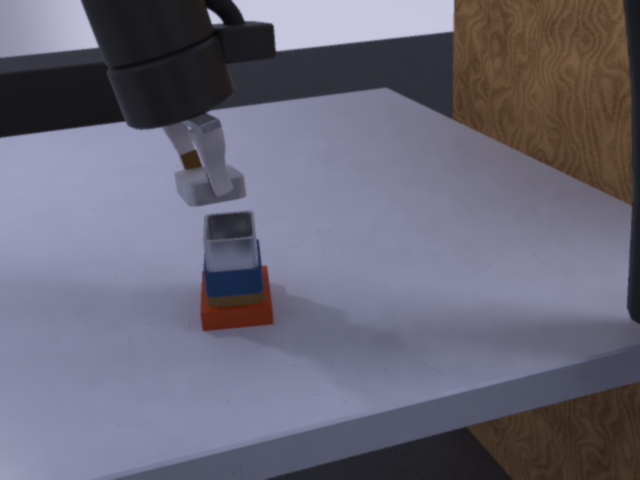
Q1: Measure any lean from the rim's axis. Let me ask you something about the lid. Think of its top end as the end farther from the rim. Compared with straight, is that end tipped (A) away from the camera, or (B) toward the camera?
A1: A
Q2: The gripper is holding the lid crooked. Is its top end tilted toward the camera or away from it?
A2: away
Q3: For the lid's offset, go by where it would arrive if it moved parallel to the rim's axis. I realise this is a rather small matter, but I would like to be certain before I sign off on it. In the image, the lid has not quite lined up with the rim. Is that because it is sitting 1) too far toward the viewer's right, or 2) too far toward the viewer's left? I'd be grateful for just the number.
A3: 2
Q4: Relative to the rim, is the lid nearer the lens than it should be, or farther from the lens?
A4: Nearer
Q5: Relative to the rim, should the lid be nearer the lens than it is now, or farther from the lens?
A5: Farther
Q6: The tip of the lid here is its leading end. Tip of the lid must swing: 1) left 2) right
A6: 1
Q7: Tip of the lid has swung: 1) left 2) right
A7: 2
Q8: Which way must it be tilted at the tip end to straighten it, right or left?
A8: left
